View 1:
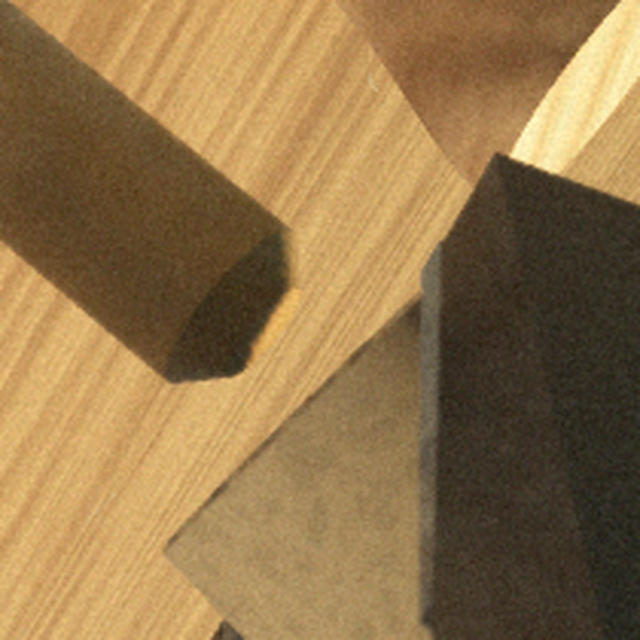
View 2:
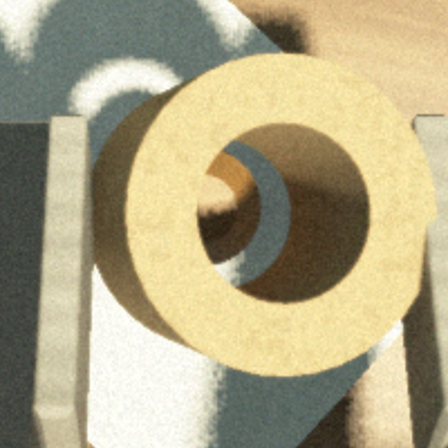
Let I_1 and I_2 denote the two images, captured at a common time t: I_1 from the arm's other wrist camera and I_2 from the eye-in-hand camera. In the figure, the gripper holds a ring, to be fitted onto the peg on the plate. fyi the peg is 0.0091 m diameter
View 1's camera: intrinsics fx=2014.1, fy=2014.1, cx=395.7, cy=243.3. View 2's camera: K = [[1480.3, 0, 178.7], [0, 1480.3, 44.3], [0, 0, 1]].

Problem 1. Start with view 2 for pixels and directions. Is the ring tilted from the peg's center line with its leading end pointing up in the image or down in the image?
down

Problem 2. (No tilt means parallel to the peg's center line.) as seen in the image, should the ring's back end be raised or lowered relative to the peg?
it should be lowered.

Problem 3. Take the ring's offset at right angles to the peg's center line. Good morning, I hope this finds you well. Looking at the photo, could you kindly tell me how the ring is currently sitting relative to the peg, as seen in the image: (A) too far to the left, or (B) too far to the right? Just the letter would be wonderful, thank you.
B

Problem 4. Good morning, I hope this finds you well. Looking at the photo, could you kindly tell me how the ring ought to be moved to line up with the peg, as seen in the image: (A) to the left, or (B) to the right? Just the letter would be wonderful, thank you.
A

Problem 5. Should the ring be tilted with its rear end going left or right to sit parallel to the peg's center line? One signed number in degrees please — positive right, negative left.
-11

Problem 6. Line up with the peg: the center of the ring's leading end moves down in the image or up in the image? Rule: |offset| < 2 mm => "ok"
ok
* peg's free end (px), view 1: (263,333)
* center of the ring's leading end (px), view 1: (314,398)
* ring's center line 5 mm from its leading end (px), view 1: (391,476)
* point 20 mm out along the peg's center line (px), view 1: (604,615)
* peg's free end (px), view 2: (202,209)
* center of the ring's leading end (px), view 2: (217,213)
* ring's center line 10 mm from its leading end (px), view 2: (251,212)
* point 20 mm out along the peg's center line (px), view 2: (208,231)
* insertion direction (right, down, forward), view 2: [0.00, 0.04, 1.00]
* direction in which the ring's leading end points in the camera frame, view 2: [-0.20, 0.11, 0.97]
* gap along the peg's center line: 3.7 mm
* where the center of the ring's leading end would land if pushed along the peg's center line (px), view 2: (216,209)
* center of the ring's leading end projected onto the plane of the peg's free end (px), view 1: (254,348)

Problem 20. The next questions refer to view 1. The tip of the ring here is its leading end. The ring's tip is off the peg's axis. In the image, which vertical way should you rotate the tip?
Down

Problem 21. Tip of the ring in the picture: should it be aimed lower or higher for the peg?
lower

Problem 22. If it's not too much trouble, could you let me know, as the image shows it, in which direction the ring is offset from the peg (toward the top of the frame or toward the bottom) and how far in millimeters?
Toward the bottom of the frame, 0.8 mm

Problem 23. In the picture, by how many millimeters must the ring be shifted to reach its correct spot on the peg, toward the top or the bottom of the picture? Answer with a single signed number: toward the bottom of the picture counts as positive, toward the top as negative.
-0.8 mm
